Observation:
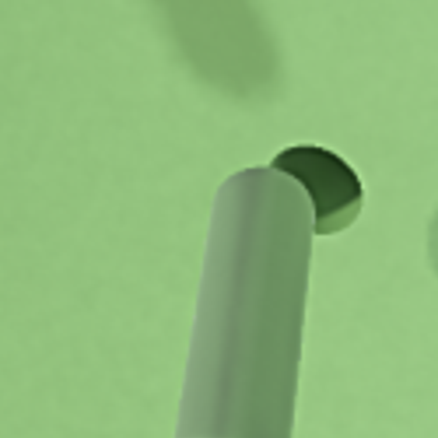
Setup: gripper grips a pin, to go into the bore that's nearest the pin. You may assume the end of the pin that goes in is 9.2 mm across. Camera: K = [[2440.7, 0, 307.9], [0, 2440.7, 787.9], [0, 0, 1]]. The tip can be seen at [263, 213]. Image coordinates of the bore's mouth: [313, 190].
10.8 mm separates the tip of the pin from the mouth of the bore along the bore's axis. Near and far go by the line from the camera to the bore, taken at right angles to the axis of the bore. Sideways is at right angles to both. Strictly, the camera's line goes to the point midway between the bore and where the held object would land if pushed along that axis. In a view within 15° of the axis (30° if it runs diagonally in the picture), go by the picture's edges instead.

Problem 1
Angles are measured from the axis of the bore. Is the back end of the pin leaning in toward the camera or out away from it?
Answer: toward
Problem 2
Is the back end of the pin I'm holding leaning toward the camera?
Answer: Yes.
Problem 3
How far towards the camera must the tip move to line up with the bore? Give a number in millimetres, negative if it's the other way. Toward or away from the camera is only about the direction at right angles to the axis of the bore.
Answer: -3.3
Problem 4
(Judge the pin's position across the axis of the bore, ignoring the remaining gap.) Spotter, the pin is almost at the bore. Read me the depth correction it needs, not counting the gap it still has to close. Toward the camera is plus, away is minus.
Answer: -3.3 mm
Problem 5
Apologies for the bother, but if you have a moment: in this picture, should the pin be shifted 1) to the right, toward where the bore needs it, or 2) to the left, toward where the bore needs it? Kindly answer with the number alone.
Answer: 1
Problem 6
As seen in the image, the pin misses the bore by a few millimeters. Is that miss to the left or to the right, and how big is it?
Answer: To the left, 3.0 mm
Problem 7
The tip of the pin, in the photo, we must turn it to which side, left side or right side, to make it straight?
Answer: right
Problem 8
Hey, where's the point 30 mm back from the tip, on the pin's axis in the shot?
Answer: [237, 409]
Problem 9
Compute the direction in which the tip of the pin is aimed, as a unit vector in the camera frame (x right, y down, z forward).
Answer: [0.05, -0.68, 0.73]
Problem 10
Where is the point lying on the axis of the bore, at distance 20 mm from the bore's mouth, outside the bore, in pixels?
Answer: [249, 317]
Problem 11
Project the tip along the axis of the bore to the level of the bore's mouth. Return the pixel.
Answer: [297, 147]
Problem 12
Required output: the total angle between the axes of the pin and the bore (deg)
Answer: 14°
